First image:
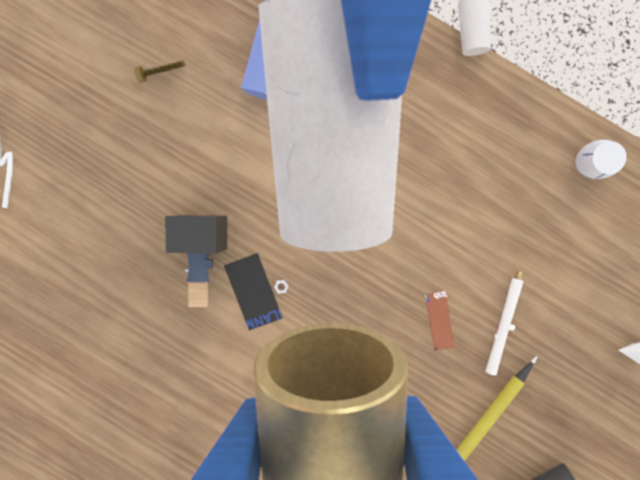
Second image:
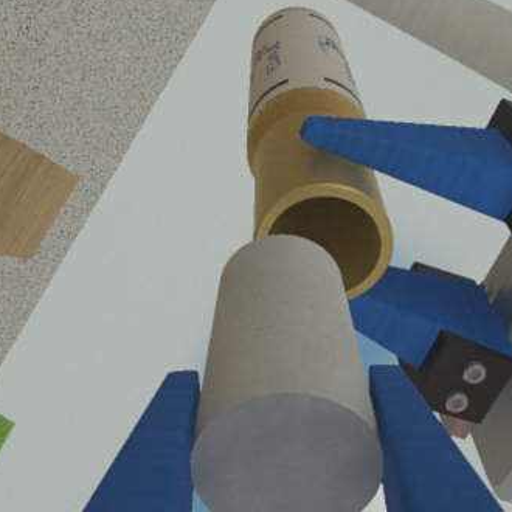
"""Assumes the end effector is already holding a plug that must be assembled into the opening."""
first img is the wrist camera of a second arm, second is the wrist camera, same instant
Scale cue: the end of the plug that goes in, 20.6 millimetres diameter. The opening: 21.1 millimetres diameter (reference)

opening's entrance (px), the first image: [330, 360]
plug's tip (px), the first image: [335, 231]
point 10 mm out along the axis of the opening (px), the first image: [329, 306]
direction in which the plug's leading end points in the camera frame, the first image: [0.02, 0.94, 0.34]
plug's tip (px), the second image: [280, 288]
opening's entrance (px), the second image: [323, 247]
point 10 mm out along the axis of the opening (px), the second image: [327, 278]
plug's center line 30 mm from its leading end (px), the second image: [285, 433]
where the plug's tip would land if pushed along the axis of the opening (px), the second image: [278, 225]
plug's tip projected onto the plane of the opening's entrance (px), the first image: [337, 331]
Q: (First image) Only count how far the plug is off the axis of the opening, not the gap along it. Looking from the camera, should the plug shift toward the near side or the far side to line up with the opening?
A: Near side
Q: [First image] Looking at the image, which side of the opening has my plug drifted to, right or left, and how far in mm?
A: Right, 1.3 mm
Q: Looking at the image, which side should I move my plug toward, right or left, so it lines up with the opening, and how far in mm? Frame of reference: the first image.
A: Left, 1.3 mm
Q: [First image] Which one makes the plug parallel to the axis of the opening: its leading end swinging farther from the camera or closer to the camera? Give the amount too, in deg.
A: 0.0°
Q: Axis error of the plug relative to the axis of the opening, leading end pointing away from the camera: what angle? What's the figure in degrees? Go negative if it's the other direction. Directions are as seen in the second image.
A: 0.0
